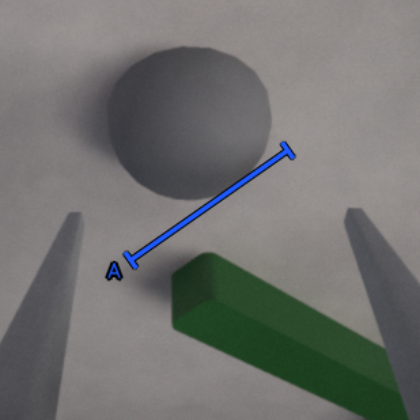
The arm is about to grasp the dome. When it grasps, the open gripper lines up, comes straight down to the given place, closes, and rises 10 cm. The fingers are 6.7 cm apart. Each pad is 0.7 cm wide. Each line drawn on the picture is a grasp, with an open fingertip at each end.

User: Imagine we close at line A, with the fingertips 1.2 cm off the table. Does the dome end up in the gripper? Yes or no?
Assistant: No
